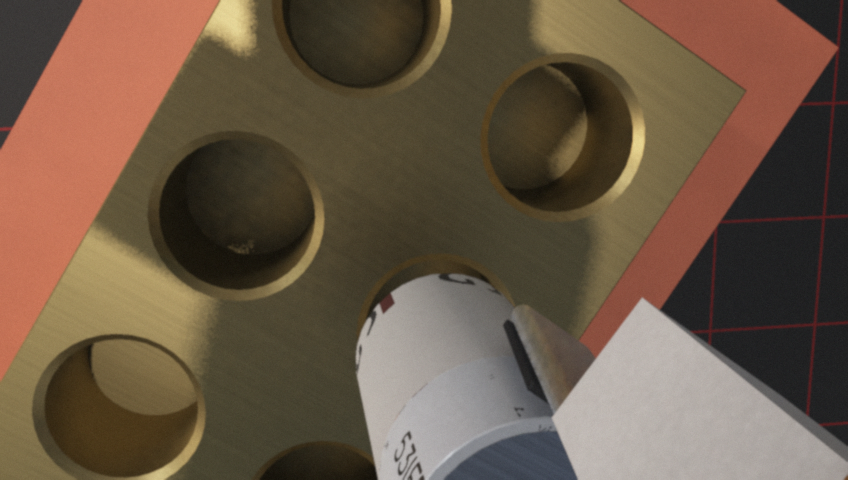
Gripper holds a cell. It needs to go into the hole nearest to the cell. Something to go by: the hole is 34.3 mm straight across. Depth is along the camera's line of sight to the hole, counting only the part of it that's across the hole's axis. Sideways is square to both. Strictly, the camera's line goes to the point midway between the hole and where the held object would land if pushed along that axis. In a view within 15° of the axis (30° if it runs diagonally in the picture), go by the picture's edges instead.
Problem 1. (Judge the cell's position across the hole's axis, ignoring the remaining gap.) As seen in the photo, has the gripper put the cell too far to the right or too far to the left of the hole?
It has put it too far to the left.

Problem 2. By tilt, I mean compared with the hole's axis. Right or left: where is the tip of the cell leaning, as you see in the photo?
left

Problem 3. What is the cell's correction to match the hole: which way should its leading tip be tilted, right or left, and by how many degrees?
Right, 2 degrees

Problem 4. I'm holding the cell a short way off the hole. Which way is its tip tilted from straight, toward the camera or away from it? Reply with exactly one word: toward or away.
toward

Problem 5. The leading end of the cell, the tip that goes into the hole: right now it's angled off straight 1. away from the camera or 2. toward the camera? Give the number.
2

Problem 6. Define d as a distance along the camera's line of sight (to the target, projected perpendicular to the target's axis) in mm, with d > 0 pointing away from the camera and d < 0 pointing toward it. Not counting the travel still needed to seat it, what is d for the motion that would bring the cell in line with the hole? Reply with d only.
8.5

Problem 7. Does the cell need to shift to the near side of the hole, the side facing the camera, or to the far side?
far
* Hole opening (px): (438, 332)
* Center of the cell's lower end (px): (442, 356)
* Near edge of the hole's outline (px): (412, 267)
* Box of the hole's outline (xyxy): [365, 262, 509, 400]
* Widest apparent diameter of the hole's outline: 146 px
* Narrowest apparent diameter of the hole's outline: 137 px
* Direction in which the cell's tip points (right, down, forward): [-0.16, -0.23, 0.96]

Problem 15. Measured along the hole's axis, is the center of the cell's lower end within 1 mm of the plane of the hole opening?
No
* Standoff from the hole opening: 35.9 mm
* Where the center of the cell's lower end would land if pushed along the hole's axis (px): (421, 302)
